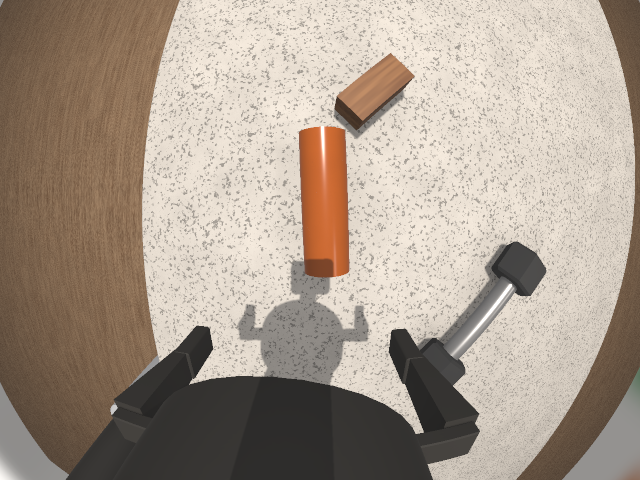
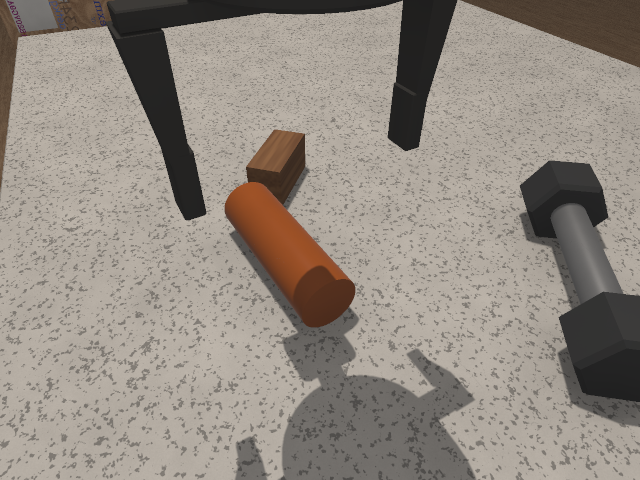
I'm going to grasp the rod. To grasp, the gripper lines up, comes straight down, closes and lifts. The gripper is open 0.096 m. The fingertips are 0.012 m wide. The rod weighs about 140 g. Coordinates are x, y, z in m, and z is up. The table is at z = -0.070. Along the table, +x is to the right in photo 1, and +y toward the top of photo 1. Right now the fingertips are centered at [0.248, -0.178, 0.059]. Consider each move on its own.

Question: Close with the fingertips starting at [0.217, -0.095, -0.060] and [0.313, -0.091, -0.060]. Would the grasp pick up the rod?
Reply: Yes

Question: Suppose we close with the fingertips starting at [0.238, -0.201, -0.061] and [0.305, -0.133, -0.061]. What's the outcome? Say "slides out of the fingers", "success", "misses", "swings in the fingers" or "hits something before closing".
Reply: slides out of the fingers

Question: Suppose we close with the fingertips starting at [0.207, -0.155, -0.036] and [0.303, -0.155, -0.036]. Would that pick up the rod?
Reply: No

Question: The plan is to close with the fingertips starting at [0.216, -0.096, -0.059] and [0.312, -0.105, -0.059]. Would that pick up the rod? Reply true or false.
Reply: true

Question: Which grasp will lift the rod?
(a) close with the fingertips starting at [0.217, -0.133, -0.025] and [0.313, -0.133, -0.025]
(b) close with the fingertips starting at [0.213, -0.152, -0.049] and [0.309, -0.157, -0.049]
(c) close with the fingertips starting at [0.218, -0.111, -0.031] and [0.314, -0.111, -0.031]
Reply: (b)

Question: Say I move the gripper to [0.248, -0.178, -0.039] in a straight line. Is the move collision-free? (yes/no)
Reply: yes

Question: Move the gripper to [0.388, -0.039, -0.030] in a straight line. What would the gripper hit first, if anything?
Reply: Nothing

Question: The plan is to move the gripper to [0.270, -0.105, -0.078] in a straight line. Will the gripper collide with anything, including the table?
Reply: Yes.

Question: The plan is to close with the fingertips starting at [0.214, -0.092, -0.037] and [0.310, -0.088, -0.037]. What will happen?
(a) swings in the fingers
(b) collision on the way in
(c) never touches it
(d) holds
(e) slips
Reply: e

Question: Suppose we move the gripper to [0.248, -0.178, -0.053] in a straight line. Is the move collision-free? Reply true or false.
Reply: true
